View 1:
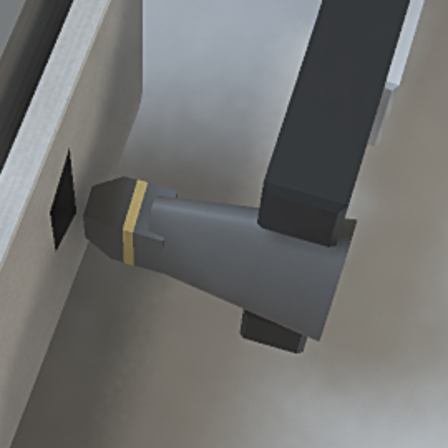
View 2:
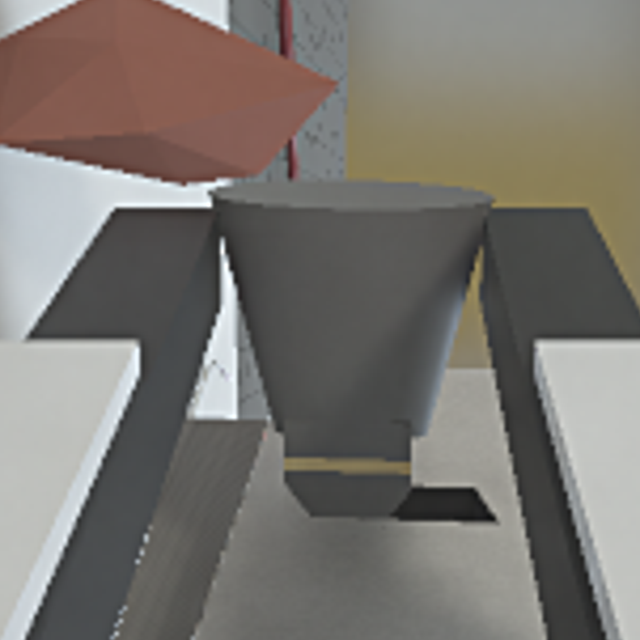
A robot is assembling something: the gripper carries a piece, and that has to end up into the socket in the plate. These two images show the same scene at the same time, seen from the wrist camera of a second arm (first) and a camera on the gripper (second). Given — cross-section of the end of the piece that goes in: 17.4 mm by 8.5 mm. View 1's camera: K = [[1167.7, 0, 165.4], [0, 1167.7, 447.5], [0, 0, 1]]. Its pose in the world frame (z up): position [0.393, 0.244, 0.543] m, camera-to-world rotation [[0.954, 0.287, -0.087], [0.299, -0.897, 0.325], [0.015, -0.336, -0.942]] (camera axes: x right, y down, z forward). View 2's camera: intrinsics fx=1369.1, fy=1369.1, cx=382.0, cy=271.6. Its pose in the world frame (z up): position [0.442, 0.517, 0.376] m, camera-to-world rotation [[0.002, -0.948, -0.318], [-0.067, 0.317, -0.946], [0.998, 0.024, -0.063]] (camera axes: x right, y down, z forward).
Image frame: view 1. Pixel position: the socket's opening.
(63, 206)

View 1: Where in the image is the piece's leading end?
(88, 214)

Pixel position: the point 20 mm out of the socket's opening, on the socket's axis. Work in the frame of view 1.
(176, 239)

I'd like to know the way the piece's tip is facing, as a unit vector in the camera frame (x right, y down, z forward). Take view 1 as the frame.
[-0.95, -0.29, 0.09]

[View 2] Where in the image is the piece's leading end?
(350, 508)

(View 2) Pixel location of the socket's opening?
(430, 503)

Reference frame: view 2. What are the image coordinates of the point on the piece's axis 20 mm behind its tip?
(350, 377)

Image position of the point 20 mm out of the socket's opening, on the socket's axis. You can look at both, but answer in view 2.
(431, 376)

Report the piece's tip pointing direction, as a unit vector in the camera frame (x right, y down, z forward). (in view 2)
[-0.01, 0.95, 0.32]

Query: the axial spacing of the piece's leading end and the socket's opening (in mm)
2

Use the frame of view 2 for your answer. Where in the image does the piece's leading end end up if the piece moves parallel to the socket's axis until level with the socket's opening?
(351, 521)

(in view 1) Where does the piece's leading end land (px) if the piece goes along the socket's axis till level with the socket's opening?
(78, 211)

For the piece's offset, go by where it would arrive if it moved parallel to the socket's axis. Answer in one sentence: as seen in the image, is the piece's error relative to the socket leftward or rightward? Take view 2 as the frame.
Its error is leftward.

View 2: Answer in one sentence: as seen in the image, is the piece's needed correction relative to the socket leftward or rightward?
Its needed correction is rightward.

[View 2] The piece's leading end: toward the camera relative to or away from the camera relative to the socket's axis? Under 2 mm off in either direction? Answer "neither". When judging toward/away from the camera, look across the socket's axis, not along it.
toward

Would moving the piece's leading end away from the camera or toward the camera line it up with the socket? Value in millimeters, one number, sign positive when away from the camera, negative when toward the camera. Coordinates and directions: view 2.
5

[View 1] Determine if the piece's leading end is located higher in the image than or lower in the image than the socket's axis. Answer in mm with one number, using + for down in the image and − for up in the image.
0
